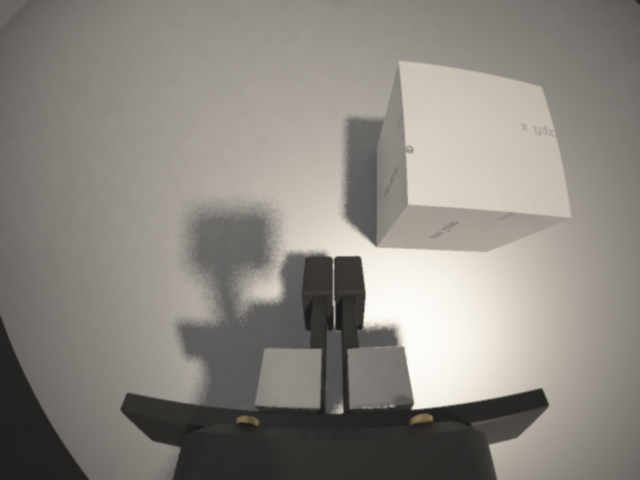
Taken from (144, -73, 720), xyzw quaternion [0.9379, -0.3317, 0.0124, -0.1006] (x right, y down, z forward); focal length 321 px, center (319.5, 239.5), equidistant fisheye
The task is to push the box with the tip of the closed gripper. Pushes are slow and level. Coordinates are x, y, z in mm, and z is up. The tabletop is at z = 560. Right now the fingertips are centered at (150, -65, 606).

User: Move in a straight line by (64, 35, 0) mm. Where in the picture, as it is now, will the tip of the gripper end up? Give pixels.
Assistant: (398, 114)

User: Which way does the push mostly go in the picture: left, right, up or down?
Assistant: up

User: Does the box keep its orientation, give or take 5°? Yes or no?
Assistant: No
